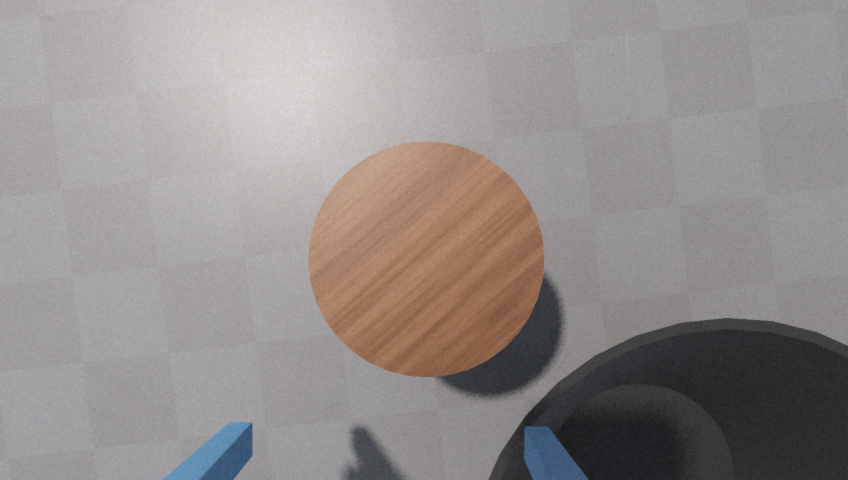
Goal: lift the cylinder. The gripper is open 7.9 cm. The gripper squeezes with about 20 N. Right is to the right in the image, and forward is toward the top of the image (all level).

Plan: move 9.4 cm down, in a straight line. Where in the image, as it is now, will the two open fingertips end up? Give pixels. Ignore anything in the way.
(321, 357) and (484, 360)

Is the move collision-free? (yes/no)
no
